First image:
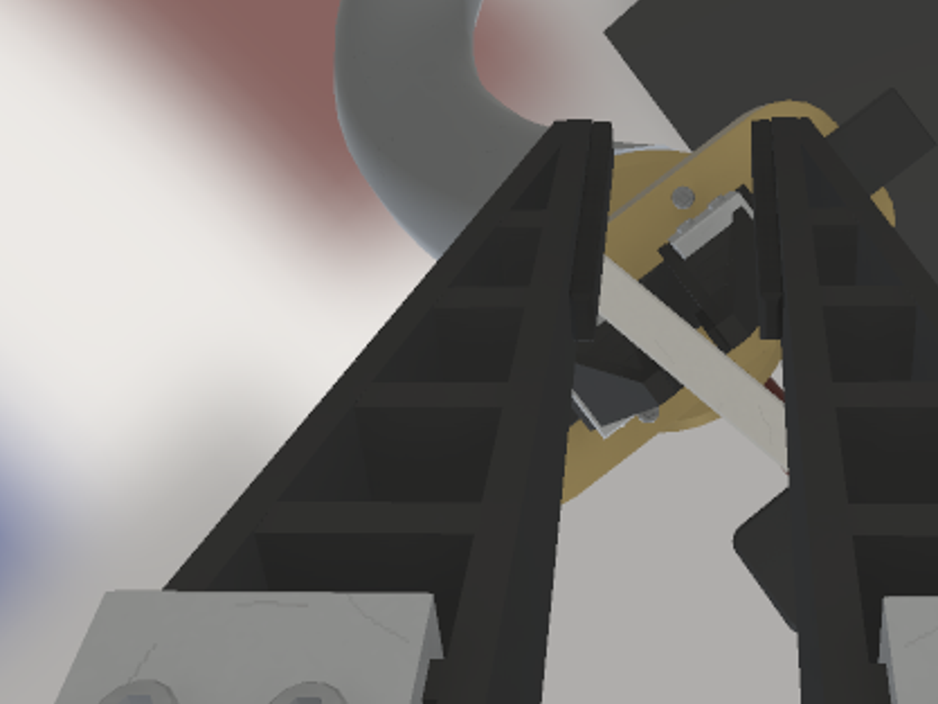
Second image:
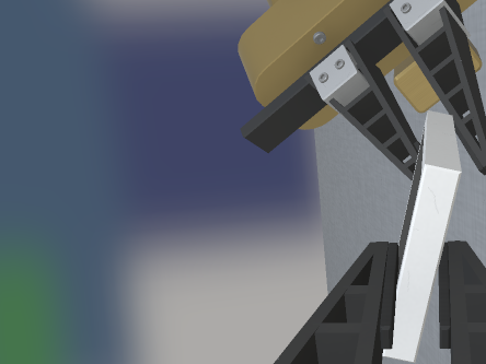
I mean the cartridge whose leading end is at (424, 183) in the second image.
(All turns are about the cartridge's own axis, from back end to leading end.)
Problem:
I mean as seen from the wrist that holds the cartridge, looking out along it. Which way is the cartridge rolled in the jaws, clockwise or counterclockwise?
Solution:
Clockwise
